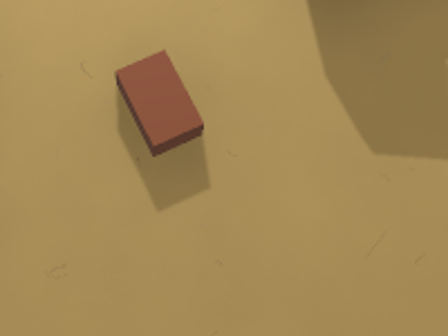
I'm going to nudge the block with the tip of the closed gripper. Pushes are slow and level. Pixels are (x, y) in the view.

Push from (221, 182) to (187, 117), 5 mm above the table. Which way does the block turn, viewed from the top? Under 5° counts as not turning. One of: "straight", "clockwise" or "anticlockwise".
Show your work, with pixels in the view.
In the view, it goes mostly up.
The center of mass is at (159, 103).
The push's line passes right of the center of mass.
Pushing up, right of the center of mass, turns it counterclockwise.
Answer: anticlockwise
